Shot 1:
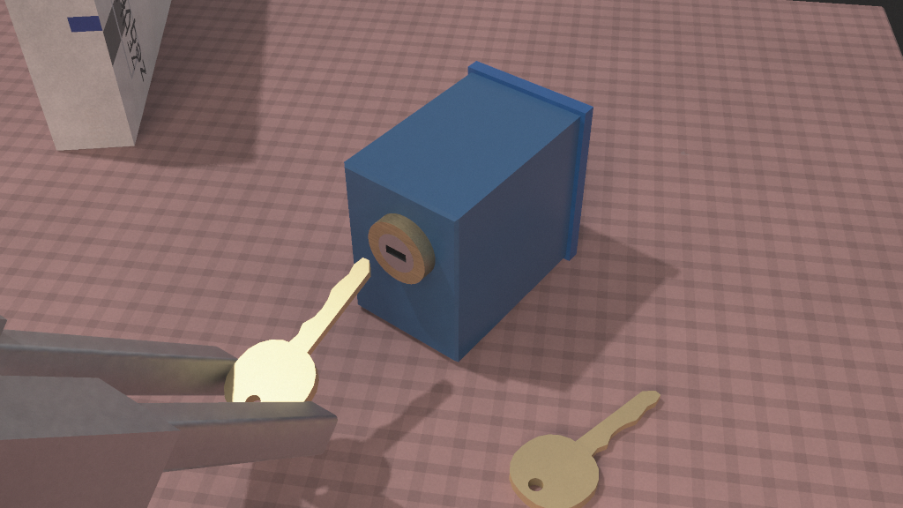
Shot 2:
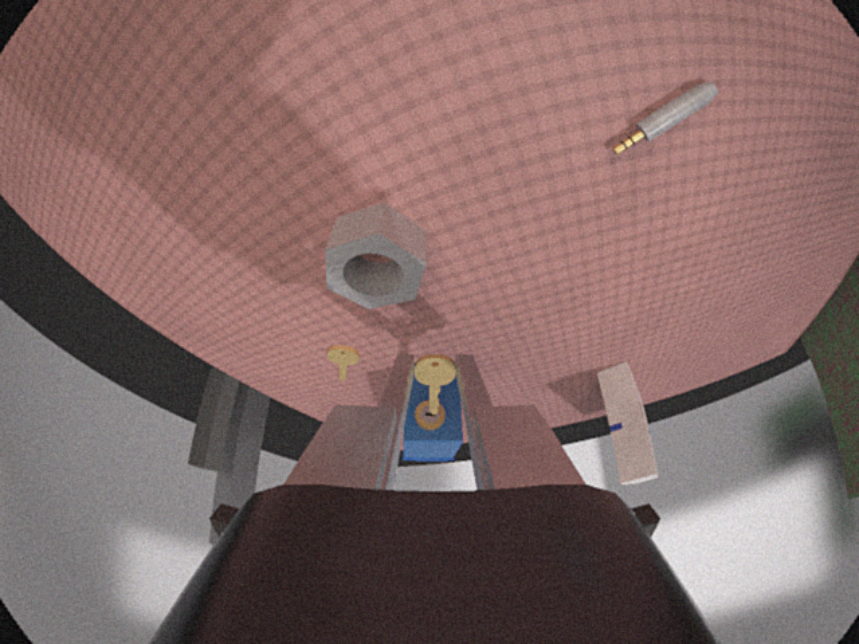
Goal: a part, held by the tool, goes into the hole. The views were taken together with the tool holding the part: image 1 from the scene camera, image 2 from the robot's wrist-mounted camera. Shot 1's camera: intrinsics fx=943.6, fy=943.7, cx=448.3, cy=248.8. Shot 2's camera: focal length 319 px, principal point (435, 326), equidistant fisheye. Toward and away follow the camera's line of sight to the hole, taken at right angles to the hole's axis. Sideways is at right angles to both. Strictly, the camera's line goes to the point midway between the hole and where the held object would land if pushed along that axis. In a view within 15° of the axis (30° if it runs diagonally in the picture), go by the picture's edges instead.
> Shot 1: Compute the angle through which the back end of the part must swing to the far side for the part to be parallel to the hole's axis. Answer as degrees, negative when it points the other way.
-10
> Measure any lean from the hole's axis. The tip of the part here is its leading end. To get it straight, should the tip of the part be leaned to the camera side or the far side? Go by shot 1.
Lean it 10° to the far side.
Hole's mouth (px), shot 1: (396, 253)
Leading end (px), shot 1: (366, 261)
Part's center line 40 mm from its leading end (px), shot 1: (274, 379)
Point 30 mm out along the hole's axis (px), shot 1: (319, 316)
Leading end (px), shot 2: (435, 413)
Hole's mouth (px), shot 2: (430, 414)
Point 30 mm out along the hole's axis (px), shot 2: (433, 397)
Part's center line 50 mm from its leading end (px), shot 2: (435, 359)
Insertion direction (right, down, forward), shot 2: [-0.07, 0.57, 0.82]
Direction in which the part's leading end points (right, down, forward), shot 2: [0.00, 0.77, 0.64]
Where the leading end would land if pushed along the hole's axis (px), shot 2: (434, 417)
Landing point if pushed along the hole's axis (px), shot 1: (388, 243)
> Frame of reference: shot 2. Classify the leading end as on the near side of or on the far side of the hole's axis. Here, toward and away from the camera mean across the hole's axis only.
Near side
